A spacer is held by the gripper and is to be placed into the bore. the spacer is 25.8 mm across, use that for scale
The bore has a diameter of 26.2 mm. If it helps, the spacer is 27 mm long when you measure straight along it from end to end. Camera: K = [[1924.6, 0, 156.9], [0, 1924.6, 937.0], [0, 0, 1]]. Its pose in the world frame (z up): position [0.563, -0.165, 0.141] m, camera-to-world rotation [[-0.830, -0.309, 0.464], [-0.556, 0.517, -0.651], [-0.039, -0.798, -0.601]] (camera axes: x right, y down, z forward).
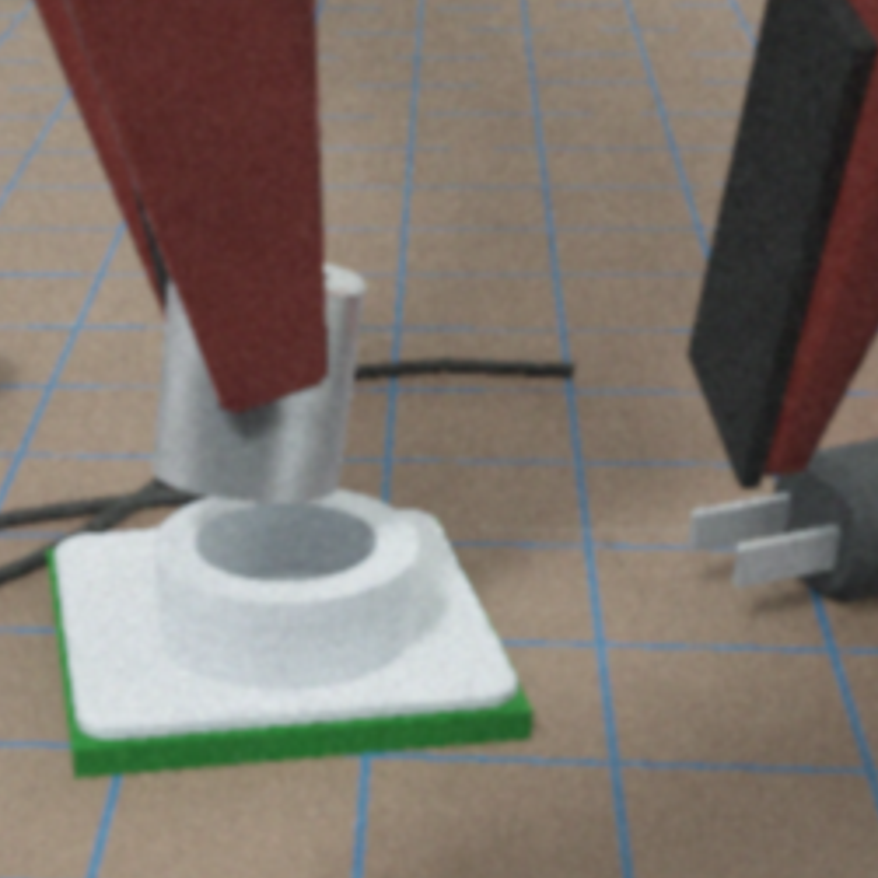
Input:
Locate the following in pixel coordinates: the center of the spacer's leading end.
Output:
(245, 476)
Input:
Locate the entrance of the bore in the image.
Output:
(285, 541)
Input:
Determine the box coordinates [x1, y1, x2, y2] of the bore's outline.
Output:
[193, 502, 378, 582]
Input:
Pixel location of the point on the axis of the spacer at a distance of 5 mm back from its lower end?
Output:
(249, 440)
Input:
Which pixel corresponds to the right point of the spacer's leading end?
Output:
(338, 486)
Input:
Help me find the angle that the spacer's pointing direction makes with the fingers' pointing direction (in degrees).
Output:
23 degrees
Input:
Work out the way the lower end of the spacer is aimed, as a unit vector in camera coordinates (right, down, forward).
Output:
[-0.09, 0.88, 0.47]
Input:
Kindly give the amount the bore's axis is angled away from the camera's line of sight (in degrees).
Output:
65 degrees
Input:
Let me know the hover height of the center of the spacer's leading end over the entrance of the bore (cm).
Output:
1.1 cm
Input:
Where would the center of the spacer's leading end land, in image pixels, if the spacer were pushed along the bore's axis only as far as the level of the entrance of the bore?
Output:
(246, 547)
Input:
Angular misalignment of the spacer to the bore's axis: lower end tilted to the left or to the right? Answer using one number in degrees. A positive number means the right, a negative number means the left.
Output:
-7
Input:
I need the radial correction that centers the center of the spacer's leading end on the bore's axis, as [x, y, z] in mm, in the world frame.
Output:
[-3.8, -4.4, 0.0]
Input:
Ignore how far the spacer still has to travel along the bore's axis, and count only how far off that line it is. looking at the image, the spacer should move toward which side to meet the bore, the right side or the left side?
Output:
the right side
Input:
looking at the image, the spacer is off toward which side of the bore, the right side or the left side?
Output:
the left side
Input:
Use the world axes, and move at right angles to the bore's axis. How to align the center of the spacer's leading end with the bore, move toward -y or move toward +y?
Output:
-y
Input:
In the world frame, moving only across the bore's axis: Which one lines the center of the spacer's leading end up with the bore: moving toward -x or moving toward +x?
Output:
-x
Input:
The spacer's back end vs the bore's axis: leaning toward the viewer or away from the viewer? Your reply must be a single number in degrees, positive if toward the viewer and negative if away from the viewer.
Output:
-9
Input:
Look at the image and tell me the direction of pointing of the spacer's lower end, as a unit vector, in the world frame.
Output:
[0.02, 0.20, -0.98]
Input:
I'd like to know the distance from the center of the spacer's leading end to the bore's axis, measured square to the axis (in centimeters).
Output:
0.6 cm
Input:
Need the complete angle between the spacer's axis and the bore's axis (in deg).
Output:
12 degrees
